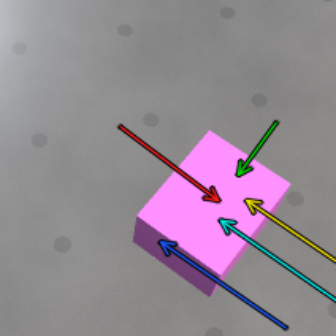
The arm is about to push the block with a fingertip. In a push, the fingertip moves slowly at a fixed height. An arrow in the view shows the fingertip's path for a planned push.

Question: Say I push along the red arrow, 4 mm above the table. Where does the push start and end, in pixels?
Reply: From (120, 126) to (218, 200)

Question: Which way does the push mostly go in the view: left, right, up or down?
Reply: right

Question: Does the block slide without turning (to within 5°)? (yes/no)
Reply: no
